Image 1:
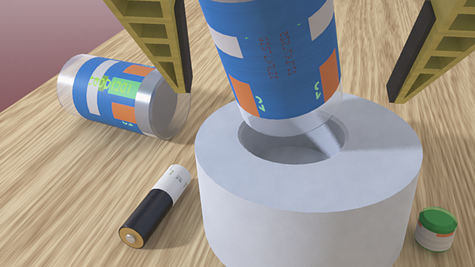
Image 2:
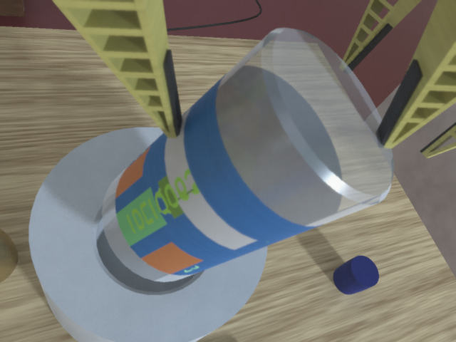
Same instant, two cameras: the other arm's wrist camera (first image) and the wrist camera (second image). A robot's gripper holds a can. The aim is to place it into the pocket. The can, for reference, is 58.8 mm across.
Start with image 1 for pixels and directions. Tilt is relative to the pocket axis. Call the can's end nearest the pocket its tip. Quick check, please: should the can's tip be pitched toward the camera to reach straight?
Yes
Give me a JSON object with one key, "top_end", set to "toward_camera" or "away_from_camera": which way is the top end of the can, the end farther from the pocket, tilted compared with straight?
{"top_end": "toward_camera"}
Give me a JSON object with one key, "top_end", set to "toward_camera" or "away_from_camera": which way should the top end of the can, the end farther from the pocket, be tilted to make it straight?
{"top_end": "away_from_camera"}
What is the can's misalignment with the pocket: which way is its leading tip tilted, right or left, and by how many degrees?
Right, 10 degrees
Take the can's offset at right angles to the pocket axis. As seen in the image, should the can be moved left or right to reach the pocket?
Right
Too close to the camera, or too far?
Too far.
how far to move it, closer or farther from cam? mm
closer, 2 mm
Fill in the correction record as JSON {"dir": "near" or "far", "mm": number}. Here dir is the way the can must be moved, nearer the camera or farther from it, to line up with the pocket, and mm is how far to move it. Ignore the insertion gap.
{"dir": "near", "mm": 2}
